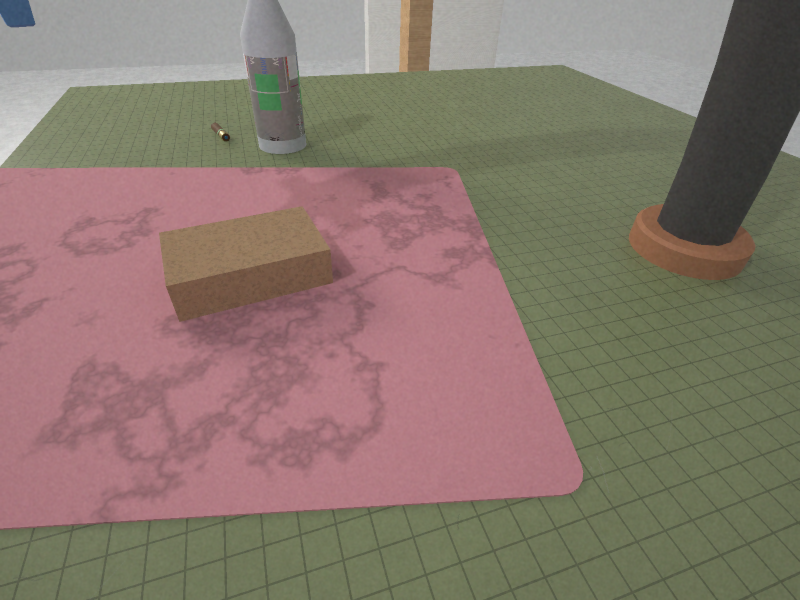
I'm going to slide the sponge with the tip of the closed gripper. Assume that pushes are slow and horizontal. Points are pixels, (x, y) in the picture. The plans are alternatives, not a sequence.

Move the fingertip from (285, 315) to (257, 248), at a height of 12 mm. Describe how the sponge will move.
It slides, and turns counterclockwise by about 30° (seen from above).

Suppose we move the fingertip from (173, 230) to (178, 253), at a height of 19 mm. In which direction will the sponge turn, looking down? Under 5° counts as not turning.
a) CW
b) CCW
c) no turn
b

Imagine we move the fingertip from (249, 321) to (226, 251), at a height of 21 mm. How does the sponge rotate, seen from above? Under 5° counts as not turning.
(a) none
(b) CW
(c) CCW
b

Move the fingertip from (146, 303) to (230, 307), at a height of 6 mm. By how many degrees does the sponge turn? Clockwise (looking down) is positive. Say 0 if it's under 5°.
-31

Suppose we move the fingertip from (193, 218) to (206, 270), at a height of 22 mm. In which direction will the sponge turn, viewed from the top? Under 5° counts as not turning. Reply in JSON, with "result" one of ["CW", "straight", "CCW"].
{"result": "CCW"}

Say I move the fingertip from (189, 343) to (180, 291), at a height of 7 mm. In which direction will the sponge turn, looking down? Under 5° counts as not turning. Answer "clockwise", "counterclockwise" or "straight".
clockwise

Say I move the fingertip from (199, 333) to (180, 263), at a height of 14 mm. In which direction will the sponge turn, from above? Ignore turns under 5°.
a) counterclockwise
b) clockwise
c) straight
b
